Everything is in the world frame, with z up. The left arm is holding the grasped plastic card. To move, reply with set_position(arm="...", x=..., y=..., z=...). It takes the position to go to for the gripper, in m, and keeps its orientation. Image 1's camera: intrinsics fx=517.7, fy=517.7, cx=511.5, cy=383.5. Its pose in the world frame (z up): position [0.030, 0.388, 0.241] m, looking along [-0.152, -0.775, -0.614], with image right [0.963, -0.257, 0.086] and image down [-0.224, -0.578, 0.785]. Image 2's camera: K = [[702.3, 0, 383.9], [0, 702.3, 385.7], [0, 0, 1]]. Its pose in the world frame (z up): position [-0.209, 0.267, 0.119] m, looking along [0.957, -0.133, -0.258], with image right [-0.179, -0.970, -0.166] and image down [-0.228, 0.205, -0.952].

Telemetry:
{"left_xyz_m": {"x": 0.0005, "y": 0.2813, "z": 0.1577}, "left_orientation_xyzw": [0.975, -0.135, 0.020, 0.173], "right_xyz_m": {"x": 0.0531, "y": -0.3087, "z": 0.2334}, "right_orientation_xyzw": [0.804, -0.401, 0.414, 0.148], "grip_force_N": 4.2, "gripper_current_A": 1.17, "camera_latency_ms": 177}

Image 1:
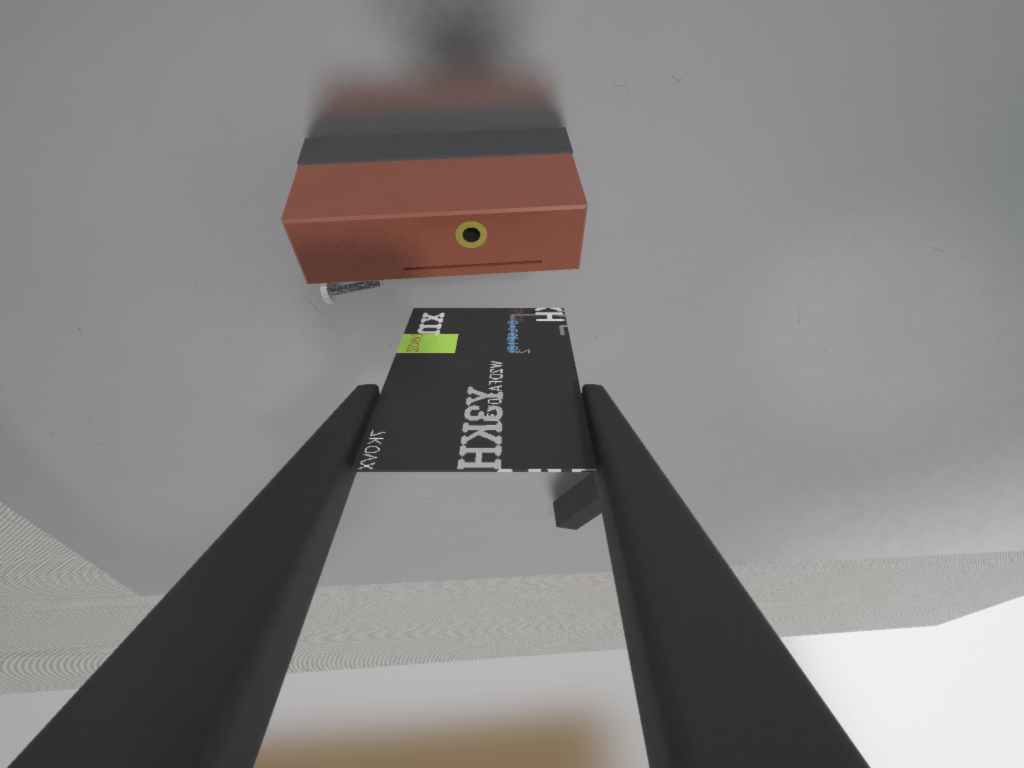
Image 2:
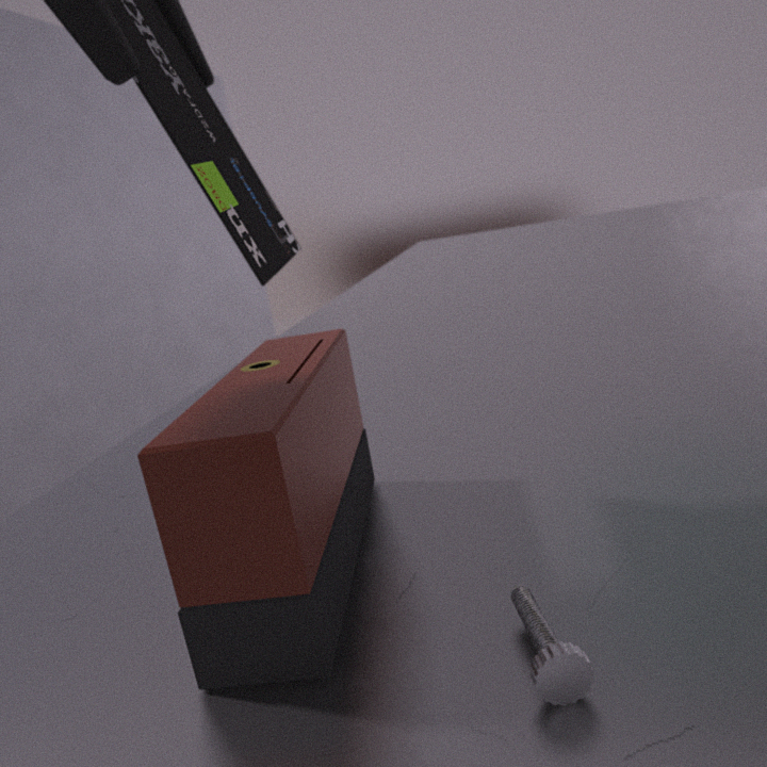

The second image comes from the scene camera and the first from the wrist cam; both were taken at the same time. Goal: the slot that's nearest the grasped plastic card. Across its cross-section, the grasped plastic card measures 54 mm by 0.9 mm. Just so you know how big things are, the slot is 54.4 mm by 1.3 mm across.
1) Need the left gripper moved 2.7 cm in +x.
set_position(arm="left", x=0.0275, y=0.2813, z=0.1577)
